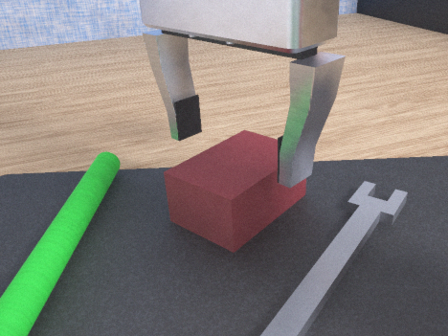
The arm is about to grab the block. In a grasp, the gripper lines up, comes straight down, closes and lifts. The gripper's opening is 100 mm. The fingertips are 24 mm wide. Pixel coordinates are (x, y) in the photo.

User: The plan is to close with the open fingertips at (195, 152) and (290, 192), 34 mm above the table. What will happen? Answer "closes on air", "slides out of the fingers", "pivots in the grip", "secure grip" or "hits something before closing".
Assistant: secure grip
